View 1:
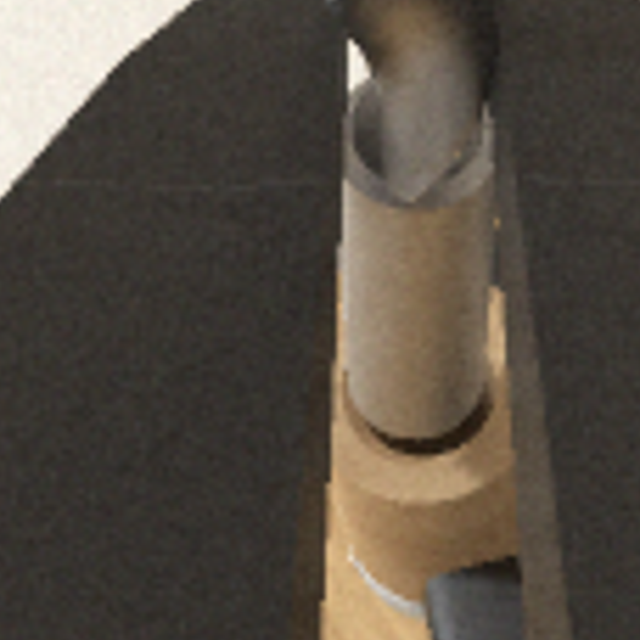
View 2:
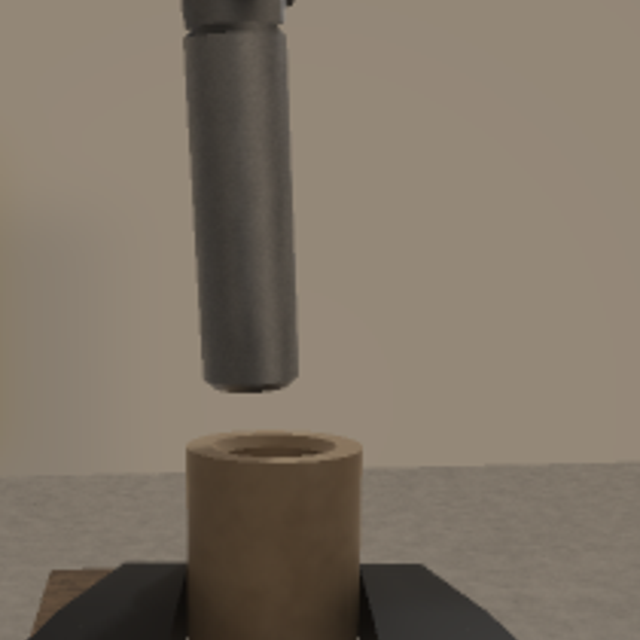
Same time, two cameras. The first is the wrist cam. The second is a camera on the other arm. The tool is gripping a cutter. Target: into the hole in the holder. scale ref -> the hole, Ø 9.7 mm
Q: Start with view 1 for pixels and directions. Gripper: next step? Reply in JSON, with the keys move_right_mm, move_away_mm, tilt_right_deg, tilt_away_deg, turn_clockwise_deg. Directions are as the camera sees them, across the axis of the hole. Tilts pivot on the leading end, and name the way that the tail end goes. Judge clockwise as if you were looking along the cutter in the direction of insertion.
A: {"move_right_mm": 0.6, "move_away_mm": 2.2, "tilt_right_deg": -5, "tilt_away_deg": 3, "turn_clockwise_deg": 0}
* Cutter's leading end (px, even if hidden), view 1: (416, 376)
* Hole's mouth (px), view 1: (425, 381)
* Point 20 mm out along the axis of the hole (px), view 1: (395, 237)
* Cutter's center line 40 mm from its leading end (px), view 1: (417, 48)
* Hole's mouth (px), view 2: (274, 445)
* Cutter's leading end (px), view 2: (251, 384)
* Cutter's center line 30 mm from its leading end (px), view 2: (235, 53)
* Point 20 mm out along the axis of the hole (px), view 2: (276, 232)
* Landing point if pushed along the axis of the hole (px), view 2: (251, 443)
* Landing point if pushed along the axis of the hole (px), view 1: (424, 413)
